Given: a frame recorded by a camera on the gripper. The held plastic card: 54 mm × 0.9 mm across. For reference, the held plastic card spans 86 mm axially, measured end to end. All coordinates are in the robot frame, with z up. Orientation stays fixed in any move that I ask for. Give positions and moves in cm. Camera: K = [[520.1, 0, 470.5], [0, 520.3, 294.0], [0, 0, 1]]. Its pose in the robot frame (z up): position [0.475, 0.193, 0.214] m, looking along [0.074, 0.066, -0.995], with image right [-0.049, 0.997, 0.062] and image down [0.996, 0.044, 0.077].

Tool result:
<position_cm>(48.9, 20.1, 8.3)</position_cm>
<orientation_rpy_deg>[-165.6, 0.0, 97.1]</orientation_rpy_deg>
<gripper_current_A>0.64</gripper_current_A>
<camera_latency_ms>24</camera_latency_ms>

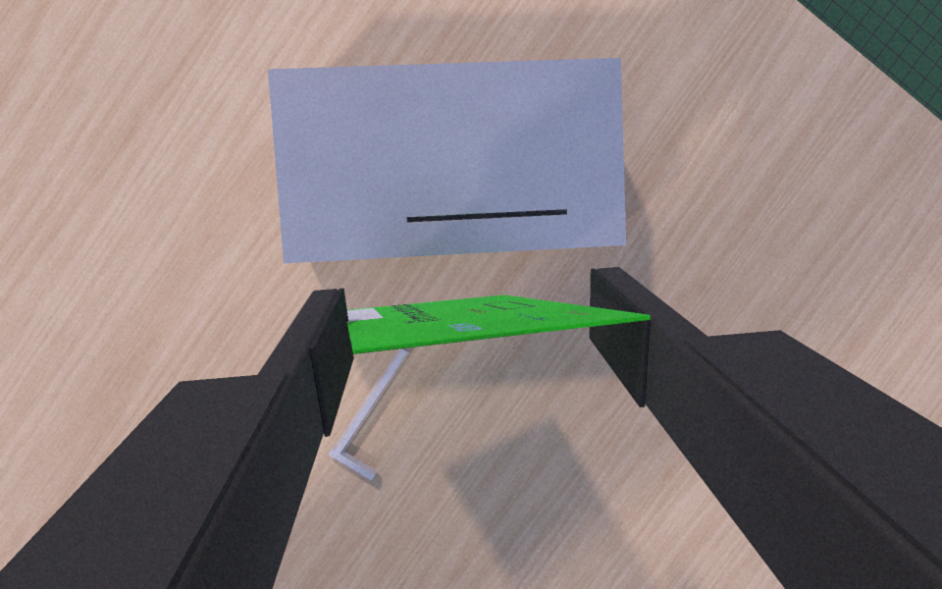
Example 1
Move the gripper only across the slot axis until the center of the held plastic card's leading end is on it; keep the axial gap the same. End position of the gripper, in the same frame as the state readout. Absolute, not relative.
(45.9, 22.0, 8.3)
